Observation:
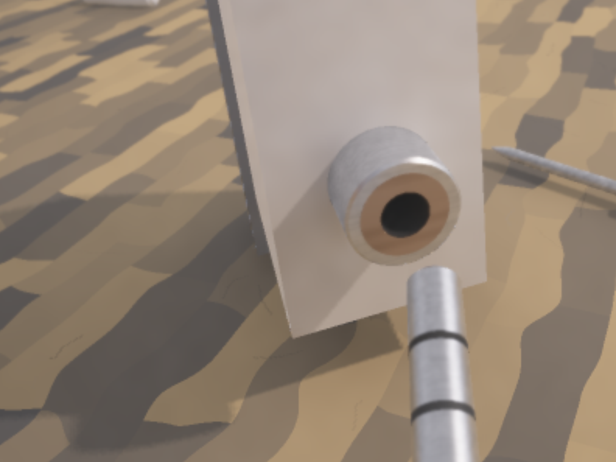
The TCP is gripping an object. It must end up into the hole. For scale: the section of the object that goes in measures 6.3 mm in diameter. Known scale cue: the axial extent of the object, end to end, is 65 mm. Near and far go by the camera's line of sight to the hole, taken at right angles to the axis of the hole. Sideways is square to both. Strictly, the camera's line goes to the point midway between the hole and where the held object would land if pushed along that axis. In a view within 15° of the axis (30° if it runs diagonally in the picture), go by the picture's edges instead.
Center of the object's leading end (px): [433, 277]
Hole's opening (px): [405, 215]
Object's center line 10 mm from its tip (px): [438, 355]
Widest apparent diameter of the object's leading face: 38 px
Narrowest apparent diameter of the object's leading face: 23 px
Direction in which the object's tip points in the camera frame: [-0.04, -0.62, 0.79]
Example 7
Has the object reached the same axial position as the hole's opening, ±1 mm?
No
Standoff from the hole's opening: 9.9 mm
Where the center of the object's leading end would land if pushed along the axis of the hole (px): [406, 232]
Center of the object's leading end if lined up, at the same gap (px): [432, 258]
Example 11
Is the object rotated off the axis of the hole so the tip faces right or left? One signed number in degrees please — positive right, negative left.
+22
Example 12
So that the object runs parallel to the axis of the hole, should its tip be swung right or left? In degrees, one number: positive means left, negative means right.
+22
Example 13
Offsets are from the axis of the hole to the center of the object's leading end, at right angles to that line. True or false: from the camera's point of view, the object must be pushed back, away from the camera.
False
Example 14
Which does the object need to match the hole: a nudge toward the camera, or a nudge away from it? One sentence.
It needs a nudge toward the camera.
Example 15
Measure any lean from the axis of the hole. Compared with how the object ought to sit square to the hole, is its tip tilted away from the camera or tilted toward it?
Toward it
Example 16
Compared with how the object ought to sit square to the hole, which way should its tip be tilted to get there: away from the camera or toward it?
Away from the camera
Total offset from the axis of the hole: 2.6 mm
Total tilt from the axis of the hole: 23°
